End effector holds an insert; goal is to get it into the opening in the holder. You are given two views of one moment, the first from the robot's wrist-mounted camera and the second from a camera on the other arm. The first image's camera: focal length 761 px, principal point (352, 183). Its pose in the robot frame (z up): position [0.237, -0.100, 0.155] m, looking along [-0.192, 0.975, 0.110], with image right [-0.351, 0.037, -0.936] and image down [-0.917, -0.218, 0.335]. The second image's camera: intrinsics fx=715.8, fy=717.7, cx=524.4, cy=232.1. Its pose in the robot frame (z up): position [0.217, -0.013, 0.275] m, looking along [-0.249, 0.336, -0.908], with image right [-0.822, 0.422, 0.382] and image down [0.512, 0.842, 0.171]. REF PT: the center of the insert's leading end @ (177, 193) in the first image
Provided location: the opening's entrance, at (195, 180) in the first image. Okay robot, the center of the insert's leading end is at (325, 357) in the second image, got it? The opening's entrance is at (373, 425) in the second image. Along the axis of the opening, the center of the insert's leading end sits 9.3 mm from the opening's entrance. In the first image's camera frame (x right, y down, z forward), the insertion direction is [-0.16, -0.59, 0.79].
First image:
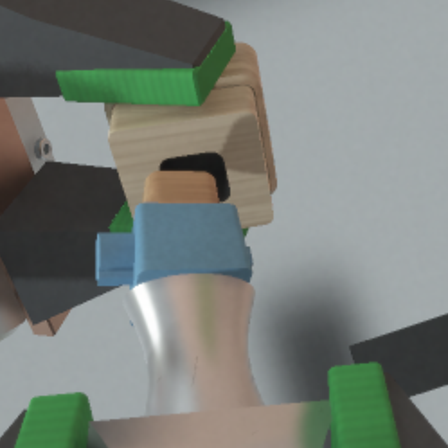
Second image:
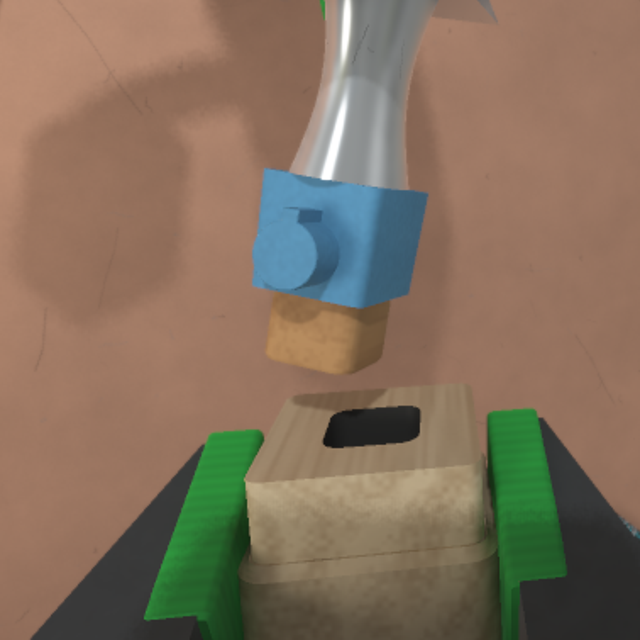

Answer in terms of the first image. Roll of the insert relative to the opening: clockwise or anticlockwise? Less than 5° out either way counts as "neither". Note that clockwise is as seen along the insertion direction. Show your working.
Across its leading end, its midline runs from (144, 192) to (209, 193)
Matched to the opening, that would run from (145, 199) to (209, 186)
So it's rolled about 19° clockwise
So: Clockwise
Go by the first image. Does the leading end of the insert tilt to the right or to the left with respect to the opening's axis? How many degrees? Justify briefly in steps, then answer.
Leading end at (177, 193)
30 mm back along its center line: (198, 358)
If it were straight, that would be at (173, 333)
The difference has a component of 25.7 px to the right
At about 7.83 px/mm, that's 25.7 / 7.83 = 3.3 mm
Its rear end leans asin(3.3 / 30) = 6° that way, so its leading end points to the left
So: Left, 6°
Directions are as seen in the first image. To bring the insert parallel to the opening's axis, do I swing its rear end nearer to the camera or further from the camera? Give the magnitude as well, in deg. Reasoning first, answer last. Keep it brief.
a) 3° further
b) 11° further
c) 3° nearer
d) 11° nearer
If it were straight, the insert would be seen about 37° from end-on
It's seen about 48° from end-on
Its rear end leans 48 - 37 = 11° further from the camera, so its leading end points nearer to the camera
So: d
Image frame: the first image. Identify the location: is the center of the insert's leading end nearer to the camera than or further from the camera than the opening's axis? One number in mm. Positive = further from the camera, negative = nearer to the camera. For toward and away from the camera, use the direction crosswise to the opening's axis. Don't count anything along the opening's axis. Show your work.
The first image: leading end at (177, 193), opening at (195, 180)
The second image: leading end at (325, 357), opening at (373, 425)
Let g be the gap along the axis, d the offset away from the first image's camera, and s the offset to the right in the first image
s ≈ -2.9 mm
In the first image it looks 2.0 mm out along the axis: 0.59 g + 0.81 d + 0.01 s = 2.0
In the second image it looks 8.1 mm out along the axis: 0.92 g - 0.12 d + 0.37 s = 8.1
Solving: g = 9.4 mm, d = -4.3 mm
So: -4.3
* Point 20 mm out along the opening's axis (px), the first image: (195, 257)
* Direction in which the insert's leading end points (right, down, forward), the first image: [-0.24, -0.73, 0.64]
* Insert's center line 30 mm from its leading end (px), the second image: (365, 95)
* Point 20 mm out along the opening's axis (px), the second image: (363, 260)
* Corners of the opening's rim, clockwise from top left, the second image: (333, 410), (421, 404), (419, 441), (319, 449)
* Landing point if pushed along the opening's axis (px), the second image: (330, 435)
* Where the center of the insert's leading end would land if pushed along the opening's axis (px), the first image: (178, 160)
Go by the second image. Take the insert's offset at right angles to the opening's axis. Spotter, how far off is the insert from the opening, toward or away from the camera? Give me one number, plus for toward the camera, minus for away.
+1.3 mm
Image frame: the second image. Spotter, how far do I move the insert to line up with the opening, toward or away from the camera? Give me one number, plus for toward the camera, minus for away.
-1.3 mm
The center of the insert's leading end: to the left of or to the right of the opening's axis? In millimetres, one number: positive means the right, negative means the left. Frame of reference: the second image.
-5.0
